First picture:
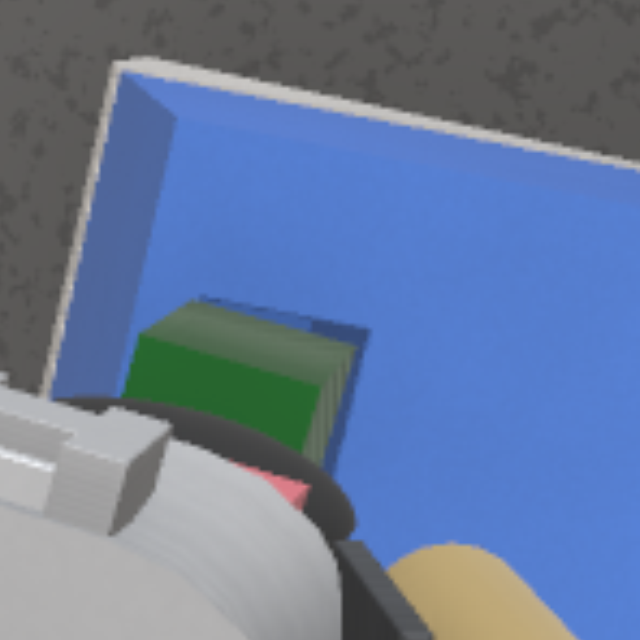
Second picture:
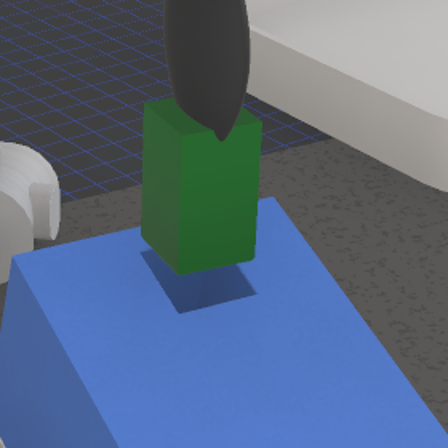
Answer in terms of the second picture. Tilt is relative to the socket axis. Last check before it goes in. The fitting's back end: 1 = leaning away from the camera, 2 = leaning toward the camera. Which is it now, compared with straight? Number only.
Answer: 1
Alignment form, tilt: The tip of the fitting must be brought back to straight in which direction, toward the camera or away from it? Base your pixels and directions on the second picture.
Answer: The tip must be brought back 15° away from the camera.
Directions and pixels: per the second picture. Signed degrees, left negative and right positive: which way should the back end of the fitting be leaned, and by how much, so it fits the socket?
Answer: +11°
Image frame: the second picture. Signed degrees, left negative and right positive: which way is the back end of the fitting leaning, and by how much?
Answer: -11°
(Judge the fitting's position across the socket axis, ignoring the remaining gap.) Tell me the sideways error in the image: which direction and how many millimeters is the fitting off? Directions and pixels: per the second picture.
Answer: Left, 1 mm
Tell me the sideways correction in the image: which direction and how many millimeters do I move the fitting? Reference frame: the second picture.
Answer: Right, 1 mm
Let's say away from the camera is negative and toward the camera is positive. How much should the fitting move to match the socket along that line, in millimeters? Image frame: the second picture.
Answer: +1 mm
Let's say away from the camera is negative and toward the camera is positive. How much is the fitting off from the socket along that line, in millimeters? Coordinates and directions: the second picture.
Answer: -1 mm
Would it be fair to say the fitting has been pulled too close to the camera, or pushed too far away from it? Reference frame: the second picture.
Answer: pushed
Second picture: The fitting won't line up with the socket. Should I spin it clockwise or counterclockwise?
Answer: Spin it 3° counterclockwise.
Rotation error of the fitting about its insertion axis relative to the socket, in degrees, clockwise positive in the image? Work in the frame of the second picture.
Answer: +3
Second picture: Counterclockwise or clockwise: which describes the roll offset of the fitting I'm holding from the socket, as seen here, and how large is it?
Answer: Clockwise, 3°.
